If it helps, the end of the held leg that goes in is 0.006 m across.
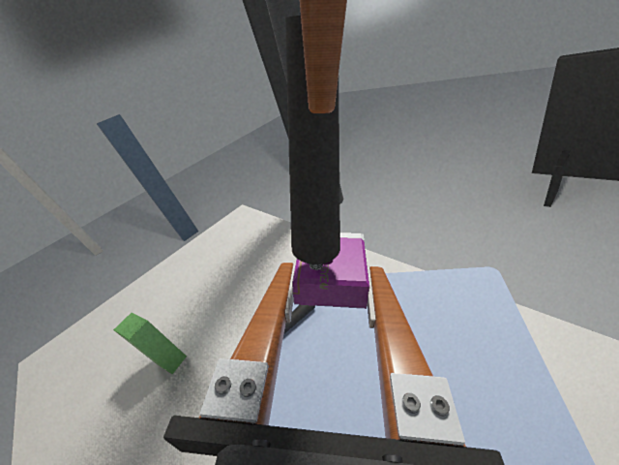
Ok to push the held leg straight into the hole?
Not yet. Shift the held leg 4 mm right and 5 mm away from the camera. Then guide it straight in.
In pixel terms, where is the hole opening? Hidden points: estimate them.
[326, 260]
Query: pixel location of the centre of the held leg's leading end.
[316, 265]
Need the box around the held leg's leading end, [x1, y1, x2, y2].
[309, 261, 322, 270]
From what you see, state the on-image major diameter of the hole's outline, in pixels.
14 px
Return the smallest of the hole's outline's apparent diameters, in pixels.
10 px
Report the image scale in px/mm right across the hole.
2.2
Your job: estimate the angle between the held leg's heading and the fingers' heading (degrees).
1 degree
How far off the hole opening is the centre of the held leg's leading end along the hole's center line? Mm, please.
1 mm
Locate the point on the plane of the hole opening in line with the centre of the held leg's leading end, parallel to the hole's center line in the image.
[316, 268]
